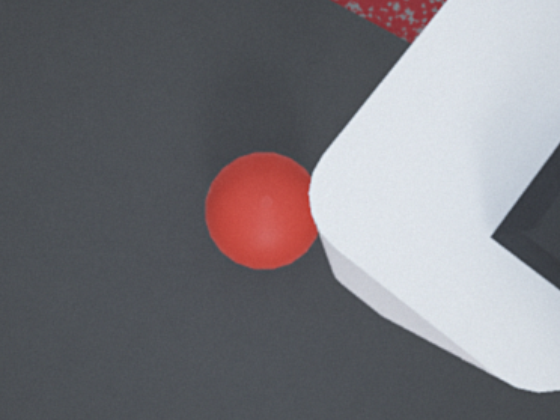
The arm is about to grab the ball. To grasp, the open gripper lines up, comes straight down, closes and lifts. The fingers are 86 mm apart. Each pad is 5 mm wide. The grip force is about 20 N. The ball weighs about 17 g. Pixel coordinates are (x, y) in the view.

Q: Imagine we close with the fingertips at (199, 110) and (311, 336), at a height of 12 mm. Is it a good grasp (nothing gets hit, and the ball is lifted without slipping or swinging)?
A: Yes
